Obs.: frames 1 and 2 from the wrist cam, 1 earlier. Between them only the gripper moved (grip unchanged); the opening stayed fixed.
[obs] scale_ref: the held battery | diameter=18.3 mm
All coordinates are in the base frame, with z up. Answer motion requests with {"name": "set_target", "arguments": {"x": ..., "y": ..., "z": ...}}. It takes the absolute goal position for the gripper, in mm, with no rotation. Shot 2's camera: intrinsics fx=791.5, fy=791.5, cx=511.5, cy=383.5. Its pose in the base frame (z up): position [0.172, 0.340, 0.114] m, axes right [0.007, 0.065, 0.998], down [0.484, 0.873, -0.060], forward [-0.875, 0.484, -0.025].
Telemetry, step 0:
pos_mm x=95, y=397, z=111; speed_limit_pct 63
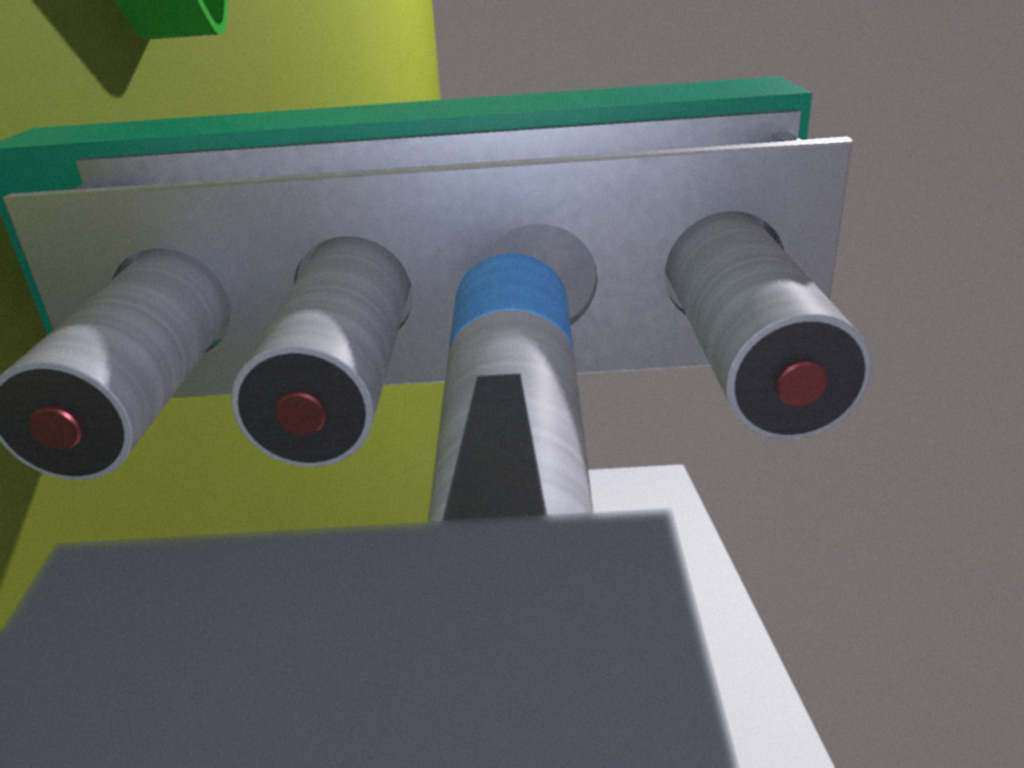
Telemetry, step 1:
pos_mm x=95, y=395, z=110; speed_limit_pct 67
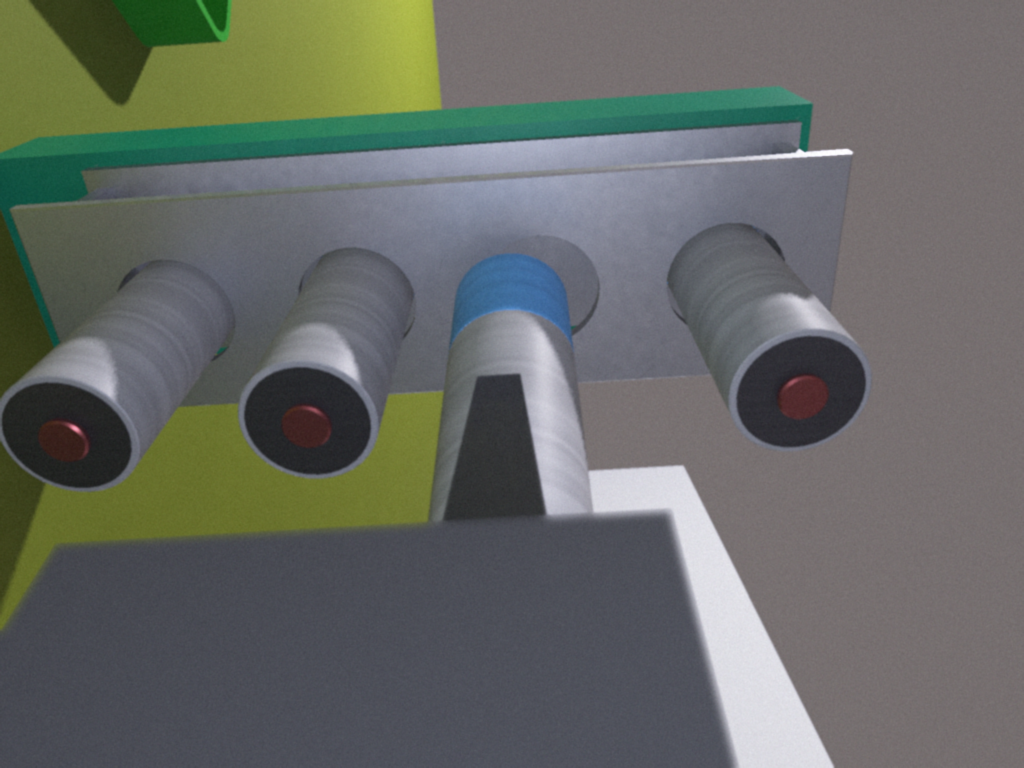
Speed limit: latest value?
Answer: 67%
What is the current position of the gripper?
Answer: x=95, y=395, z=110
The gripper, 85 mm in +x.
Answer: {"name": "set_target", "arguments": {"x": 180, "y": 395, "z": 110}}
